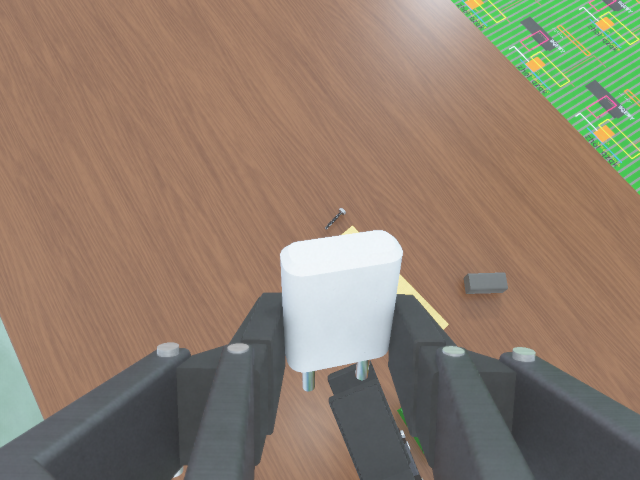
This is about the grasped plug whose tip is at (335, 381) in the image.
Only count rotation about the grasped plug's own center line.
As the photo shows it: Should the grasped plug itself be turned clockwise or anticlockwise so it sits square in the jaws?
Clockwise
